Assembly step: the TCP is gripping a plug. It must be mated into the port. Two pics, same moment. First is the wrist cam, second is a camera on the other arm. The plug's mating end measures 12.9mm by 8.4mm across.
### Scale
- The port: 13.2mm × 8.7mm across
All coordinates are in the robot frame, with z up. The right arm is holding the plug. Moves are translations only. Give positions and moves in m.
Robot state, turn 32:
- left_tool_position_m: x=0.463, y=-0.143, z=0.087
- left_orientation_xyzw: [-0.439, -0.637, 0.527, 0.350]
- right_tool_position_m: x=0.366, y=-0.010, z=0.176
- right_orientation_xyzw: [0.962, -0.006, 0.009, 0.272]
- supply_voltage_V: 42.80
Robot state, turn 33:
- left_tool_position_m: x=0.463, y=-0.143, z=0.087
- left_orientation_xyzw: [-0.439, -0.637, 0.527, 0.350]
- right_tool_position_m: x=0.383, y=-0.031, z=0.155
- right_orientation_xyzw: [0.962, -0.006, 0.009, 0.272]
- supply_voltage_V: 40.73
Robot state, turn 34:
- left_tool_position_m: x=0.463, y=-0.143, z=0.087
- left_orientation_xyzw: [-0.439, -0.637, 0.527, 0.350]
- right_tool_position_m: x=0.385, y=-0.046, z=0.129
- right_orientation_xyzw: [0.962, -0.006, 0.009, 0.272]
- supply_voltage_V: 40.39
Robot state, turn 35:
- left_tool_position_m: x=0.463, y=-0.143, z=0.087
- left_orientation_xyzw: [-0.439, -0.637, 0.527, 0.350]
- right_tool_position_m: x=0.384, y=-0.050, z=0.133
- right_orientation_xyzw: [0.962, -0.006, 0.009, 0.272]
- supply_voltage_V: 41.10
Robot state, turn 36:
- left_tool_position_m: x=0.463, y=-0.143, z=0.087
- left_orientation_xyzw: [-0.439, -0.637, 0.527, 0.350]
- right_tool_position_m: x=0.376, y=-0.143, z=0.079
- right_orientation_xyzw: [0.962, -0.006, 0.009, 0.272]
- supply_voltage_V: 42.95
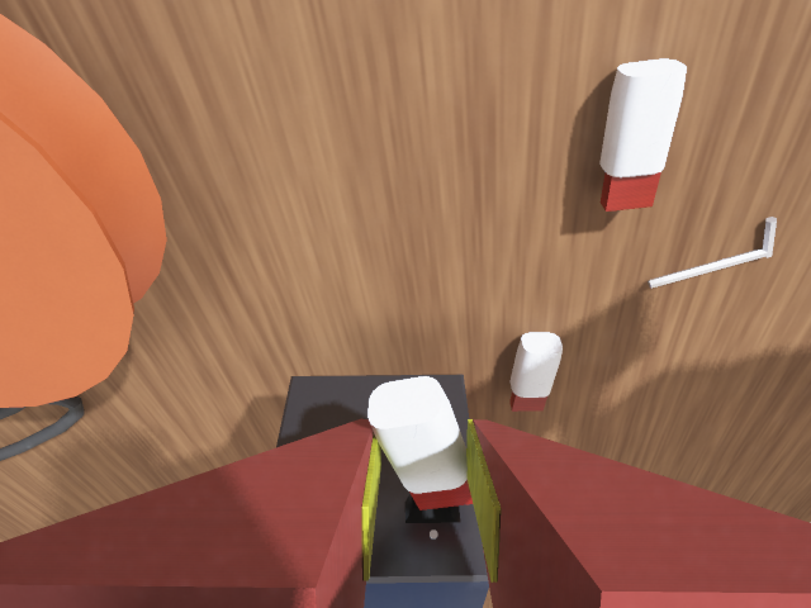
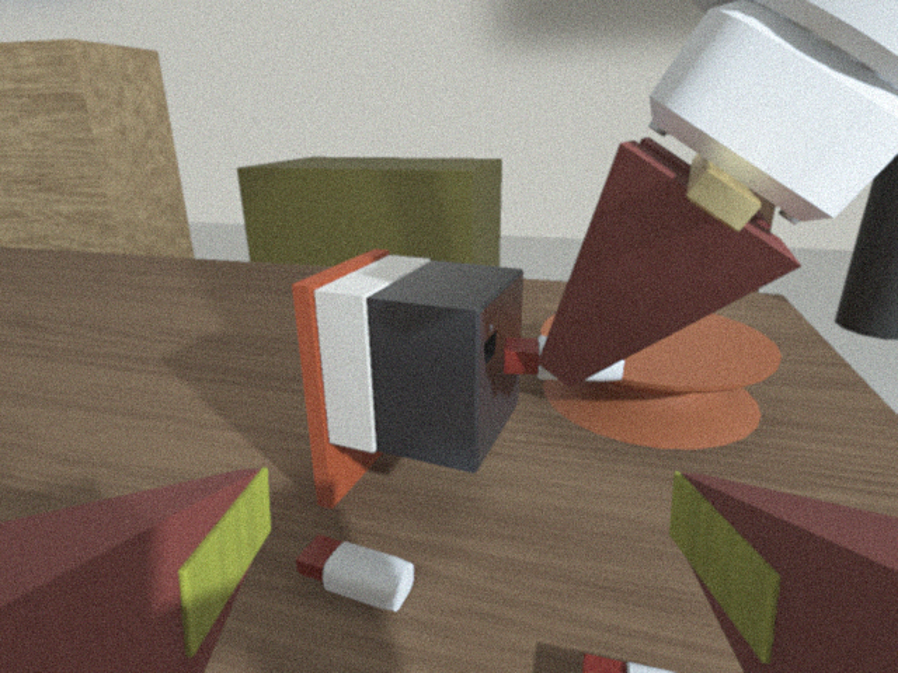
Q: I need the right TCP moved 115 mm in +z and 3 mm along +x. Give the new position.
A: x=0.379, y=-0.143, z=0.194
